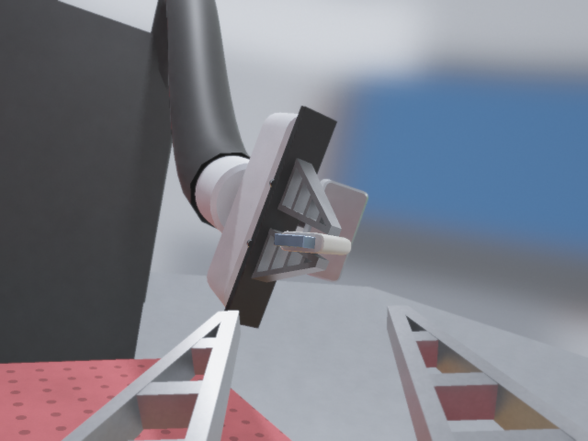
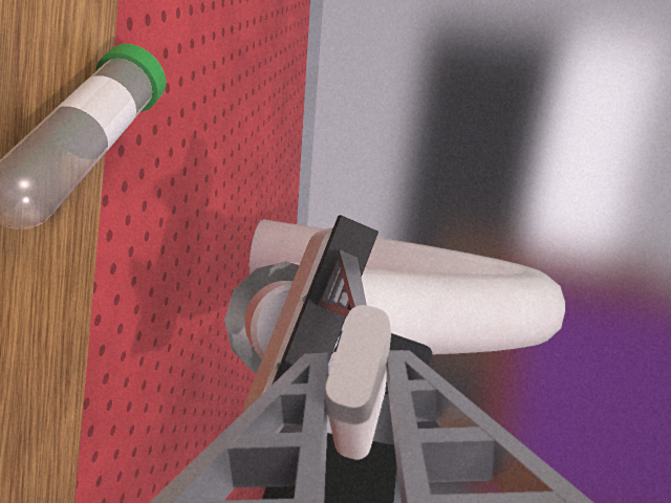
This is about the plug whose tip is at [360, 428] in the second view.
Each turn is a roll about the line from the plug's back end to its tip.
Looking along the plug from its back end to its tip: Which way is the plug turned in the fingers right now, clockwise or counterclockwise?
clockwise
